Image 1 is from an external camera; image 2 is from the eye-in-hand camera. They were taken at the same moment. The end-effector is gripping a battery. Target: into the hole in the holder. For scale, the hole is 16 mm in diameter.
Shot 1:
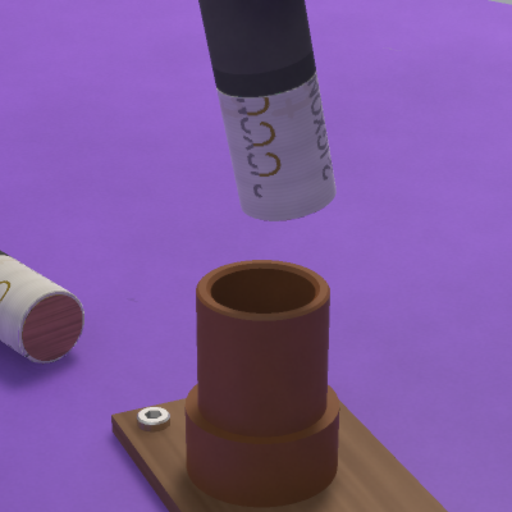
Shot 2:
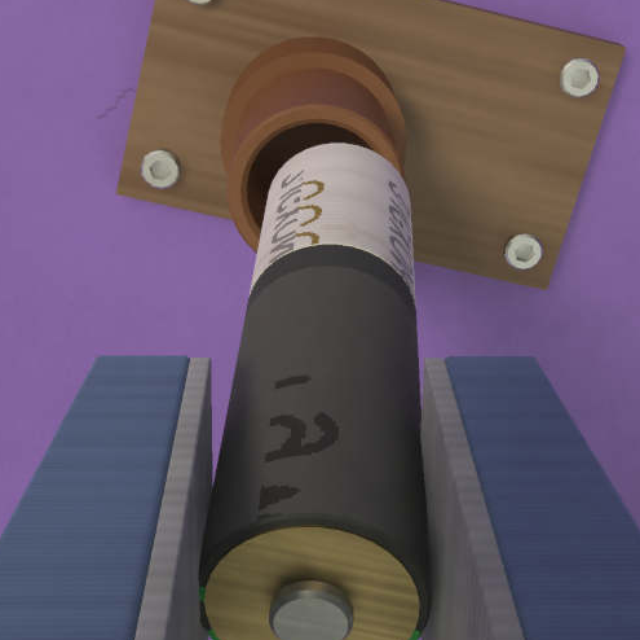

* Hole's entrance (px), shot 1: (263, 287)
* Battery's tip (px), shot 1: (288, 199)
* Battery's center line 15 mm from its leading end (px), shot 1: (271, 105)
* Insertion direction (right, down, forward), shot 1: [-0.04, 0.87, 0.50]
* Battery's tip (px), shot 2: (338, 206)
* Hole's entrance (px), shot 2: (317, 192)
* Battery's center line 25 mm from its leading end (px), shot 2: (328, 356)
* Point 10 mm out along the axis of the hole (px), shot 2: (318, 222)
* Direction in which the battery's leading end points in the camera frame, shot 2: [0.03, -0.46, 0.89]
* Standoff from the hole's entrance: 14.2 mm
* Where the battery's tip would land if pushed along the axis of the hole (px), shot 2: (334, 165)
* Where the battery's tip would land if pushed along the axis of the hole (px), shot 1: (287, 286)

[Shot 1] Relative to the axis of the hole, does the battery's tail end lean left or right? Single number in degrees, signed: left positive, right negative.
+10

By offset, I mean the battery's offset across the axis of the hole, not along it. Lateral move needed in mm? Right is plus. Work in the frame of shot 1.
-3.7 mm

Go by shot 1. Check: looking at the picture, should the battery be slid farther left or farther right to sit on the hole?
Farther left

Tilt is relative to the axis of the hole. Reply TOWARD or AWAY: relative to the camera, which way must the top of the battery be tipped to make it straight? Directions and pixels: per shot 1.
AWAY

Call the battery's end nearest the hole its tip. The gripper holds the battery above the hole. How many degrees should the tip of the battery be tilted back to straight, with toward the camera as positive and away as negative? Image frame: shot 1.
+3°

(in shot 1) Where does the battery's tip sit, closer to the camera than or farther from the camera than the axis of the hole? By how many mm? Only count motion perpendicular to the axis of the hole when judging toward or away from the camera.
0.5 mm farther

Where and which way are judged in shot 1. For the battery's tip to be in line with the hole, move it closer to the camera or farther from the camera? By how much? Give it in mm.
0.5 mm closer
